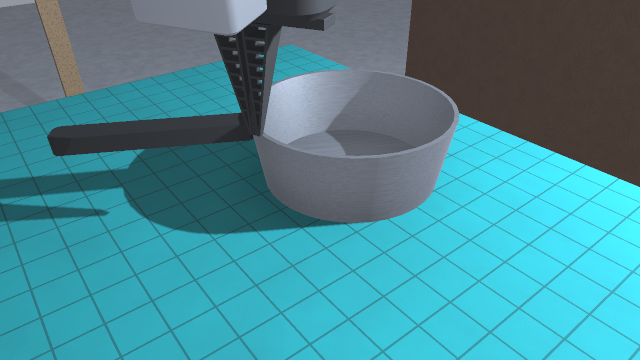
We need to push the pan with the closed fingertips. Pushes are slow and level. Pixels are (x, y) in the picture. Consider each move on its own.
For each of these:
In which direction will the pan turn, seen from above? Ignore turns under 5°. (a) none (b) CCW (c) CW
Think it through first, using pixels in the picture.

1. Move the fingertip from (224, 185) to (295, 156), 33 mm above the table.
Center of mass: (340, 149)
Looking along the push, its line passes 1 mm right of the center of mass.
That leaves almost no lever to turn it.
Answer: a

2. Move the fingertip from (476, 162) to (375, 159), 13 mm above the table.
Center of mass: (340, 149)
The line of the push goes through the center of mass.
That leaves almost no lever to turn it.
Answer: a

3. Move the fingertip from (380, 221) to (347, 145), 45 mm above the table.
Center of mass: (340, 149)
Looking along the push, its line passes 2 mm left of the center of mass.
That leaves almost no lever to turn it.
Answer: a

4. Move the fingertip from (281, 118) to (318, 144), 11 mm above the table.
Center of mass: (340, 149)
The line of the push goes through the center of mass.
That leaves almost no lever to turn it.
Answer: a
